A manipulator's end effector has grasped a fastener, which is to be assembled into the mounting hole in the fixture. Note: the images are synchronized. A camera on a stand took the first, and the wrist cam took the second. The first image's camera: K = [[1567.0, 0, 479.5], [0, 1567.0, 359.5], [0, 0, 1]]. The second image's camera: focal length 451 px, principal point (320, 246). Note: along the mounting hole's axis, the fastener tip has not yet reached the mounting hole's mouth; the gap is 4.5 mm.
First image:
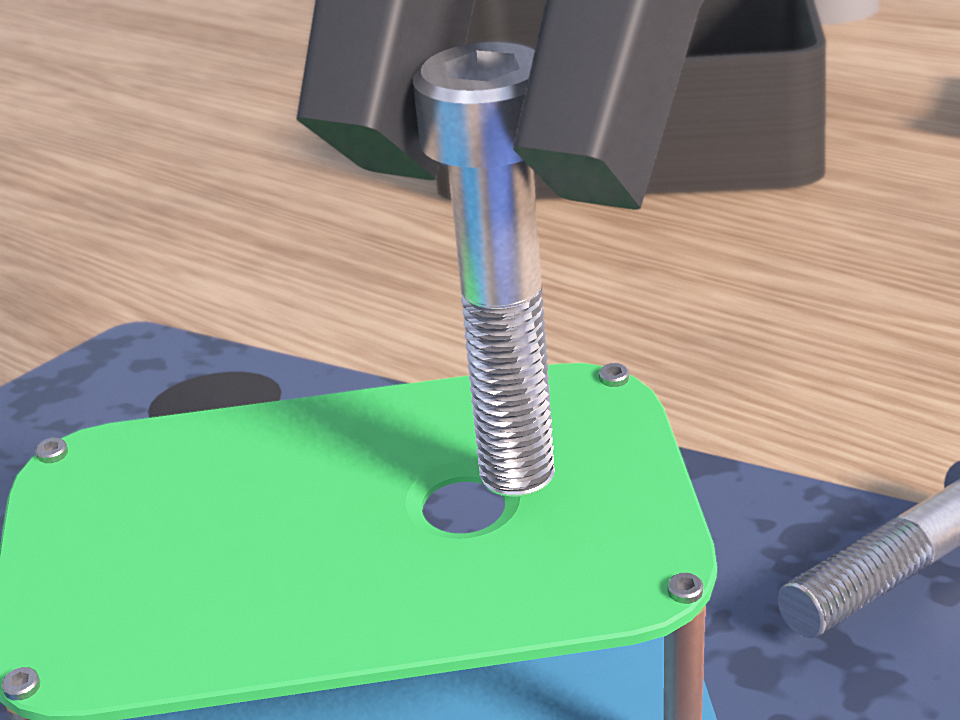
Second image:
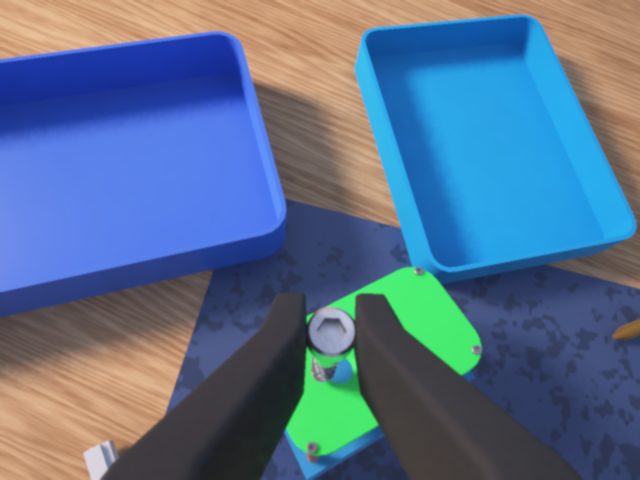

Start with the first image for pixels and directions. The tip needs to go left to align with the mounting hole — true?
Yes
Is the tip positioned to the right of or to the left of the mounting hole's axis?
Right
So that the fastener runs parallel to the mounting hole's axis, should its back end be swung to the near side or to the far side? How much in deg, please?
Near side, 4.1°
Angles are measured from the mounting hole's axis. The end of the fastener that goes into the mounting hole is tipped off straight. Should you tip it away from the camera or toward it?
away
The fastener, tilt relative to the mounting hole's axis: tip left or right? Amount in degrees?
Right, 0.8°
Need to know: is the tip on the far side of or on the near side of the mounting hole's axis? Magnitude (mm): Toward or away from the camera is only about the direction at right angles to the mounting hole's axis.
Near side, 1.3 mm
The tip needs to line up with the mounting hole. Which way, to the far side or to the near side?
Far side
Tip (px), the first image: (517, 474)
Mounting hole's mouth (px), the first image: (462, 498)
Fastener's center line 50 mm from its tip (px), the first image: (486, 120)
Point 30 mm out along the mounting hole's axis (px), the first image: (445, 313)
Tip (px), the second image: (322, 370)
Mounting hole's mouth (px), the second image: (339, 369)
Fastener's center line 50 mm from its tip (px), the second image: (330, 336)
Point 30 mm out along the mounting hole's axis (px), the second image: (343, 346)
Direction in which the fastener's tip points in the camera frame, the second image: [-0.04, 0.45, 0.89]
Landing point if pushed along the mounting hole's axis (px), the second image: (322, 373)
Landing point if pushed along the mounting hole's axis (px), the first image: (519, 500)
